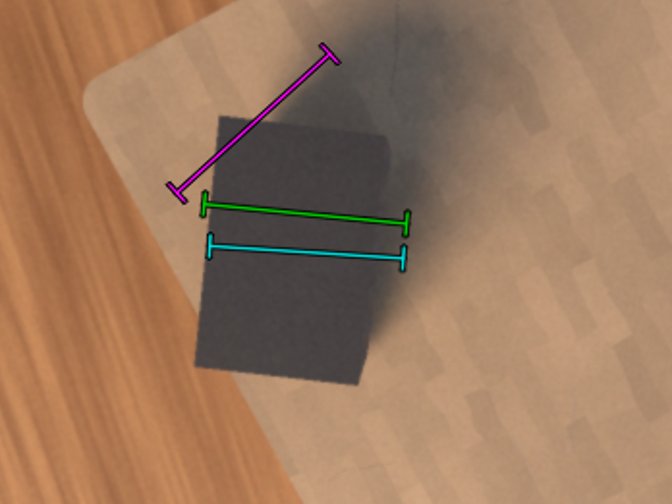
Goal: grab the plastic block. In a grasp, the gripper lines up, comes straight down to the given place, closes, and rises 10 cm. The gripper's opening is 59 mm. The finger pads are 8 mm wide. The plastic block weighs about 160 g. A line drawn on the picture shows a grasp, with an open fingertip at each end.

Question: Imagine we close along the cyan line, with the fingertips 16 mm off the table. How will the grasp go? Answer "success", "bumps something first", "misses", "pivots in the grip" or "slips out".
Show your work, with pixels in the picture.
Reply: Open fingertips: [209, 246] and [403, 258]
Way in: clear.
The fingers overlap it by 47 mm from their tips.
Width at the pads: 43 mm
Once gripped, the pads press on it head-on.
Weight: about 160 g
Center of mass: [302, 248], 2 mm horizontally from the middle of where it's gripped
The pads can hold that.
Answer: success
